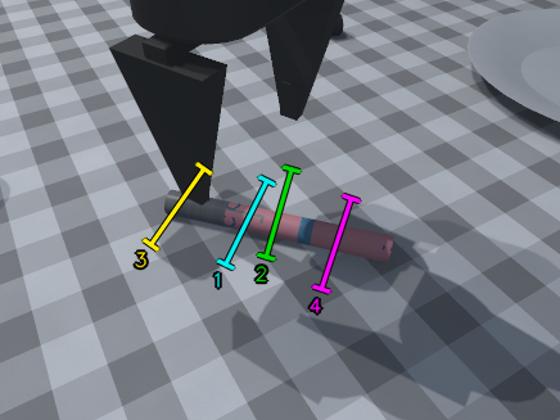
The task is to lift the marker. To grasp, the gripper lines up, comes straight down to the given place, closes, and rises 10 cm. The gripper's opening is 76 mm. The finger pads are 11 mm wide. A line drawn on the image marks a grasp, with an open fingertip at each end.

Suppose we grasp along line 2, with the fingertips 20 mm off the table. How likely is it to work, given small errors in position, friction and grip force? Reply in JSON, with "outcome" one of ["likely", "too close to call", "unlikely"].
{"outcome": "unlikely"}
